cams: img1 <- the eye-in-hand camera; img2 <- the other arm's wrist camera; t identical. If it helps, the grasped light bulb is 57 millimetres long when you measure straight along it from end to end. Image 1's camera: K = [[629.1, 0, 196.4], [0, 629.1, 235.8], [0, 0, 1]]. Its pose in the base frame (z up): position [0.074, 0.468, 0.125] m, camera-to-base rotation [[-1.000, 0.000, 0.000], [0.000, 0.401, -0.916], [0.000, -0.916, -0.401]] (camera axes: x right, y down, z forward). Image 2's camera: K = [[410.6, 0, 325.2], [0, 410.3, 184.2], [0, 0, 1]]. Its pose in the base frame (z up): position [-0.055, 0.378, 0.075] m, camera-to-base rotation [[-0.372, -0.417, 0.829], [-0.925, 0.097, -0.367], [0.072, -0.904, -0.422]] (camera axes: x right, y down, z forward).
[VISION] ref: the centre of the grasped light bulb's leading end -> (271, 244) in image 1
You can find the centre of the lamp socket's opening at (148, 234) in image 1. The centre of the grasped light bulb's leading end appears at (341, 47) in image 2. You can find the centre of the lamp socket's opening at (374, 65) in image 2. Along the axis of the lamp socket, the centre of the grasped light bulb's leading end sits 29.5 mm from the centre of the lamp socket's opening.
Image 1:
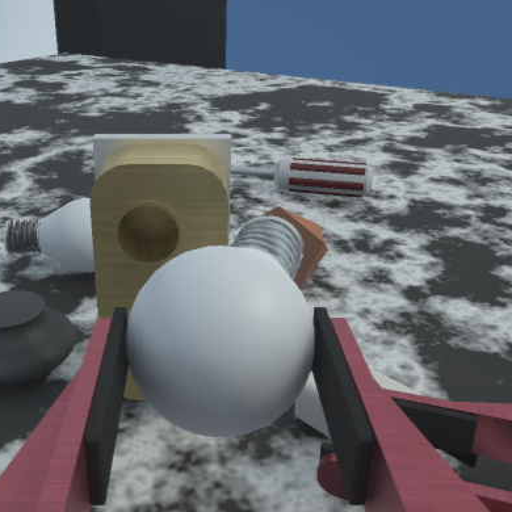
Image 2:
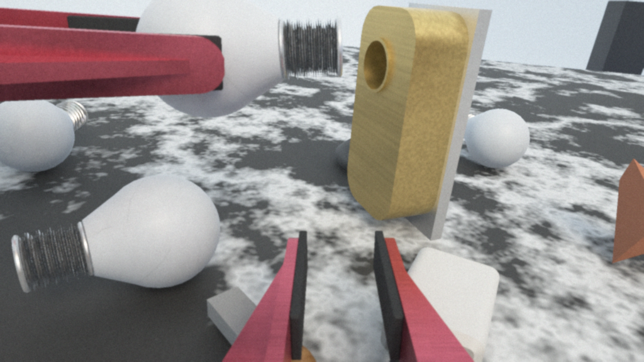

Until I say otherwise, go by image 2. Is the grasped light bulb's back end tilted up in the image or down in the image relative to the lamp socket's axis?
Down
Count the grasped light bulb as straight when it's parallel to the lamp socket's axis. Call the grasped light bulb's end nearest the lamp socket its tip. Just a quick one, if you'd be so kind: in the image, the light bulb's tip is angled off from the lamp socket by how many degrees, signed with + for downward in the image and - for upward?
-3°
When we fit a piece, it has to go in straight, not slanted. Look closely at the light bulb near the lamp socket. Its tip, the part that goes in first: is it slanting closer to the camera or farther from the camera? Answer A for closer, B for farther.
A
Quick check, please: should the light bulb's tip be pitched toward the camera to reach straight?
No
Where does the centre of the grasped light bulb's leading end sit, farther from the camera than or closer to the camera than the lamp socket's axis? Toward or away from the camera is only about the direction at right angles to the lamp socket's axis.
Closer
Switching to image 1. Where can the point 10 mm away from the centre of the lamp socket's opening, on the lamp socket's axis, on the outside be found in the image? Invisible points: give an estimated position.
(145, 249)
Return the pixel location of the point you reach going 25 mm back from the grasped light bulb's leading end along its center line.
(240, 301)
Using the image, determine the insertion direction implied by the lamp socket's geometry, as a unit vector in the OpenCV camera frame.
[0.00, -0.40, 0.92]
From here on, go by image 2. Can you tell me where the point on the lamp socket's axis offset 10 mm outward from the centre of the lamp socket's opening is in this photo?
(351, 65)
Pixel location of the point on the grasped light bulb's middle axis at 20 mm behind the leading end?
(270, 50)
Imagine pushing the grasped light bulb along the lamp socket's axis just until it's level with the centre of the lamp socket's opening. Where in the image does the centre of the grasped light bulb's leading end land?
(428, 49)
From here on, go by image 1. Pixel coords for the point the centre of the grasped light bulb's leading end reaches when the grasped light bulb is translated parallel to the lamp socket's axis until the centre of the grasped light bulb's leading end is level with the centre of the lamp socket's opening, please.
(260, 201)
